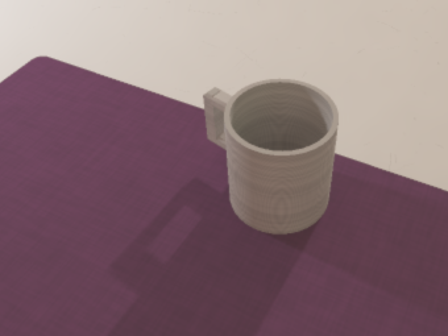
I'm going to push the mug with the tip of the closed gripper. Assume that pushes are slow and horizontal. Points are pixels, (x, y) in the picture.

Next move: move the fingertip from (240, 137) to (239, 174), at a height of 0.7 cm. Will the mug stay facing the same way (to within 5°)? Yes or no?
No
